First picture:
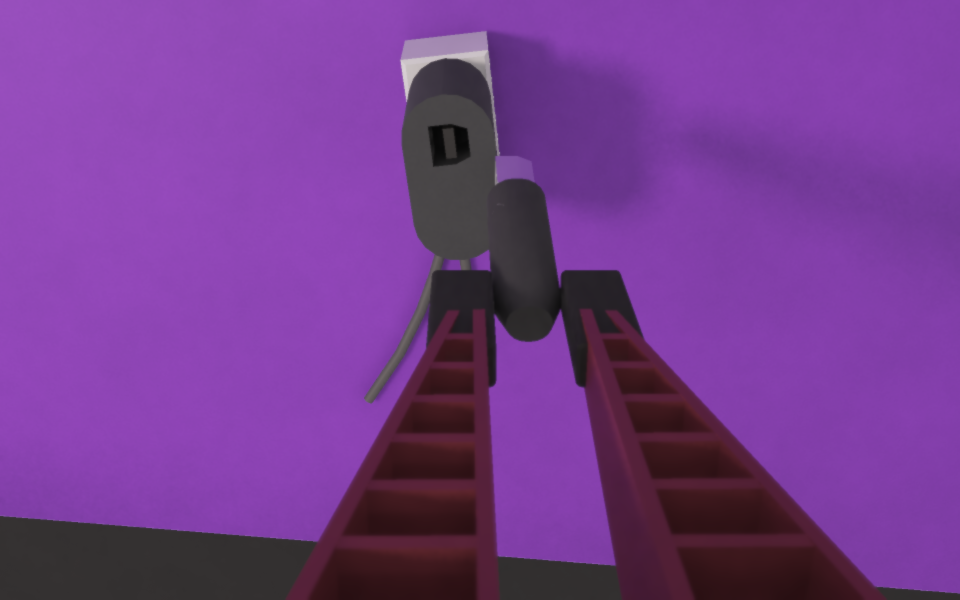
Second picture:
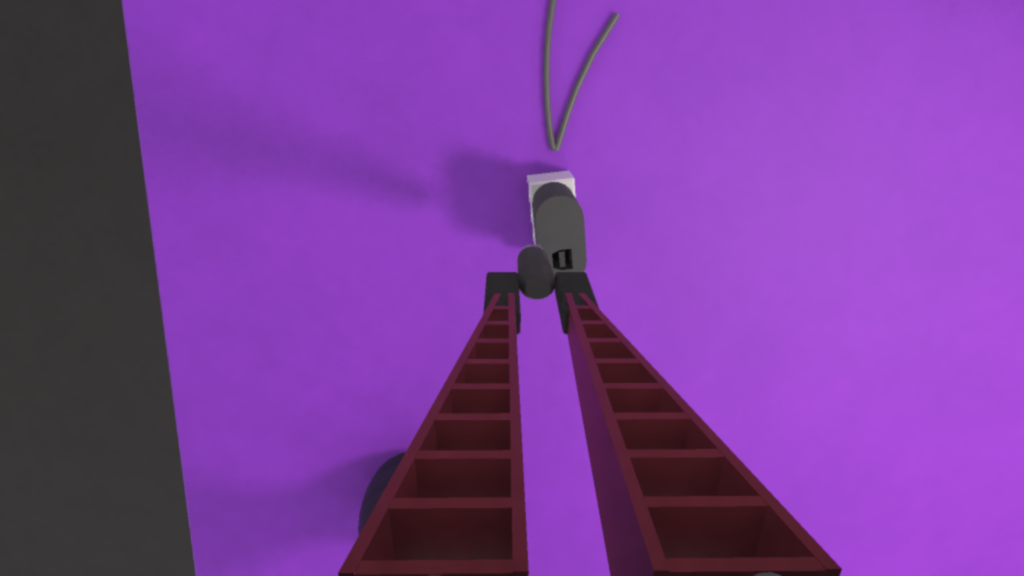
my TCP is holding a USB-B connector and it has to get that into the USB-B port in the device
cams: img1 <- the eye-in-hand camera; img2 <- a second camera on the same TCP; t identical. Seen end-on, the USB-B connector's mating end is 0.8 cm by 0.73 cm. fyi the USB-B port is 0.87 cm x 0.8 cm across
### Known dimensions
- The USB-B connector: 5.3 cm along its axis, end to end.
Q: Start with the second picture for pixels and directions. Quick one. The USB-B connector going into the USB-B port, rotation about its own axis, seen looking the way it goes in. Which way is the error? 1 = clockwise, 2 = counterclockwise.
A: 1
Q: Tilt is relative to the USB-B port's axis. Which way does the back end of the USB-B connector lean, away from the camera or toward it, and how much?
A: Toward the camera, 7 degrees.
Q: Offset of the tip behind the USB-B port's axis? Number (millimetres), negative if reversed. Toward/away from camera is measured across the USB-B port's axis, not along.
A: -7.1
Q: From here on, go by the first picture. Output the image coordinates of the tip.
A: [512, 173]
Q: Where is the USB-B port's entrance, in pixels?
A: [449, 144]
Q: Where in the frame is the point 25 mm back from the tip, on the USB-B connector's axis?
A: [519, 235]
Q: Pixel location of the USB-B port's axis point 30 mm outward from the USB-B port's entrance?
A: [447, 197]
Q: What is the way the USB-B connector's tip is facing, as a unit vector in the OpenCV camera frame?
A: [-0.02, -0.55, 0.83]
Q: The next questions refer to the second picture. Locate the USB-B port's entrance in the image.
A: [562, 259]
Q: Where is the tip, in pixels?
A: [531, 254]
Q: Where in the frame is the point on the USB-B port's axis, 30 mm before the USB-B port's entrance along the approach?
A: [570, 286]
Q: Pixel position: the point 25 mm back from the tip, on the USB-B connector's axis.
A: [534, 267]
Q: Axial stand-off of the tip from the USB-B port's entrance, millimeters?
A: 5.7 mm
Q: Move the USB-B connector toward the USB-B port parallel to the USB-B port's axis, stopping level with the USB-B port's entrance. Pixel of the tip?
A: [530, 250]
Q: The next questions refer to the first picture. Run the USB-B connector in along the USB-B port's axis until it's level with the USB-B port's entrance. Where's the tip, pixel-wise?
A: [511, 164]
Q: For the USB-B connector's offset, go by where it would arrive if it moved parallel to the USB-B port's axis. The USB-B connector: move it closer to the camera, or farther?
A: Closer
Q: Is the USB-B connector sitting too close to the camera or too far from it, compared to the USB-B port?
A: Too far
